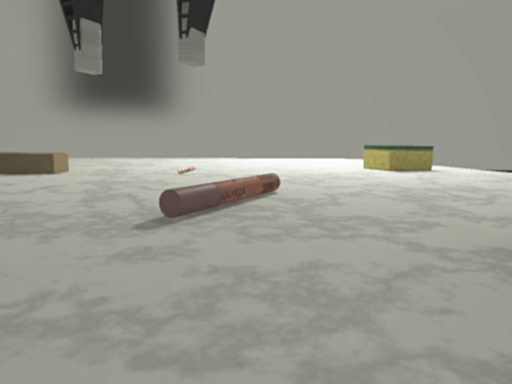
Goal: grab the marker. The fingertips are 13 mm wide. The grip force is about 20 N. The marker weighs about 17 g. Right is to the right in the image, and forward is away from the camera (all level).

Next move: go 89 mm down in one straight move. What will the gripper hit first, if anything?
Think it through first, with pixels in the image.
Path of the gripper's tip: (136, 68) to (140, 214)
Height above the table: 86 mm to -4 mm
After 70 mm, a finger hits the marker at (193, 186).
Answer: The marker
